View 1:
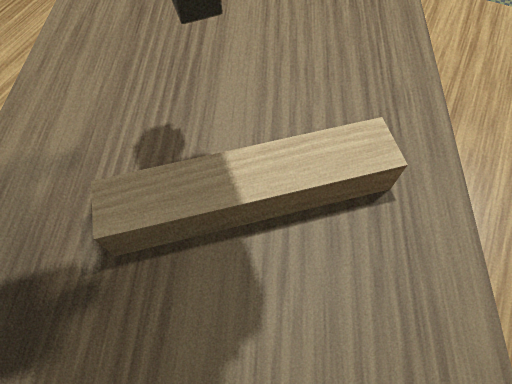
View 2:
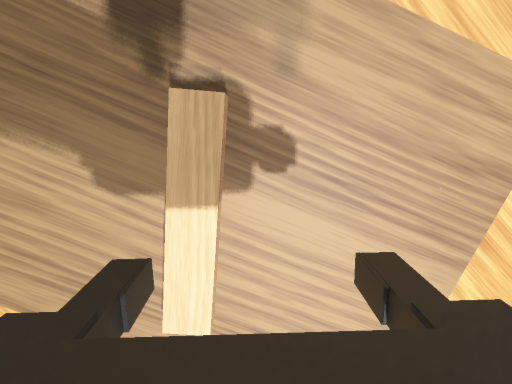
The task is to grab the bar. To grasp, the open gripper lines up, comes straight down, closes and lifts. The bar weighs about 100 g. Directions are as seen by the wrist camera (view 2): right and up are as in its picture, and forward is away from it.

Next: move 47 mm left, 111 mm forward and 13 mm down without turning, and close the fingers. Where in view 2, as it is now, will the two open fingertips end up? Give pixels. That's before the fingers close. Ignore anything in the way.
(137, 250) and (238, 247)

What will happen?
It's held firmly, and lifts cleanly.

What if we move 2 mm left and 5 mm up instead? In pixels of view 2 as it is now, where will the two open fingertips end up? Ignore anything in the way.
(148, 258) and (349, 253)

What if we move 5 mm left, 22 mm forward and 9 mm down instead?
(158, 280) and (325, 275)
